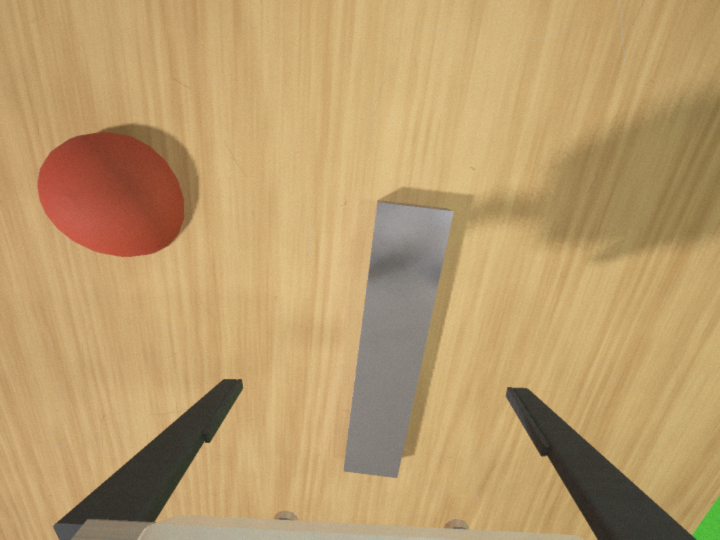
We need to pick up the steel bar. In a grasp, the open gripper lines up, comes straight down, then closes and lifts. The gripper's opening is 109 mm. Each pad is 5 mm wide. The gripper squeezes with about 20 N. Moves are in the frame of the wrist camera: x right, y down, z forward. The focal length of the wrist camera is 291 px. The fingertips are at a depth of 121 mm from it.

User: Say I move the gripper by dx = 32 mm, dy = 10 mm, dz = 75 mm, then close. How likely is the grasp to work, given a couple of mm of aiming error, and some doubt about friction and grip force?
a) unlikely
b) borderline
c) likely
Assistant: c

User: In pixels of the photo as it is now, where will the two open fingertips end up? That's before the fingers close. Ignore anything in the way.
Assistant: (333, 355) and (497, 359)

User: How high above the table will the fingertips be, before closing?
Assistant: 4 mm
